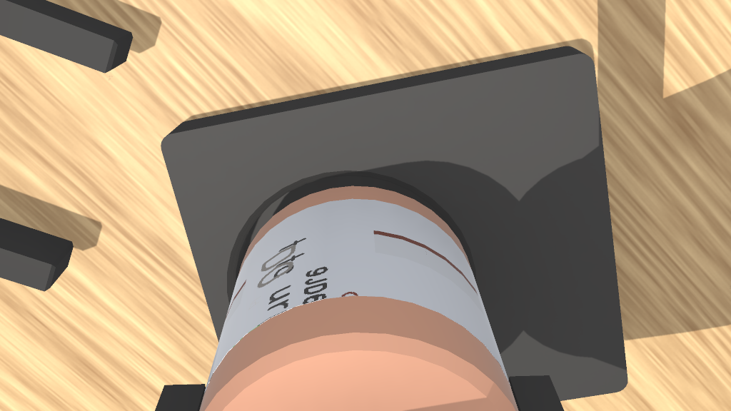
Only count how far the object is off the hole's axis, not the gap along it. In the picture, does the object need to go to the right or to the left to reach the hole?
It needs to go to the left.
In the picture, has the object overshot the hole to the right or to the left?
It has overshot to the right.
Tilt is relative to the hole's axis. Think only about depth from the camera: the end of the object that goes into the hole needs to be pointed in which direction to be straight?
Away from the camera
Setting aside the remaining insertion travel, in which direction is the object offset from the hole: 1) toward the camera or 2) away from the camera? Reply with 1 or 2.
1
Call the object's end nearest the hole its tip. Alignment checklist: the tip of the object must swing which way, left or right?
right
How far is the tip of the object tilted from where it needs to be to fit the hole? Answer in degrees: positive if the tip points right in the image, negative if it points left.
-3.3°
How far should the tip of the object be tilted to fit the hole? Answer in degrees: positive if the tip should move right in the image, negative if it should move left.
+3.3°
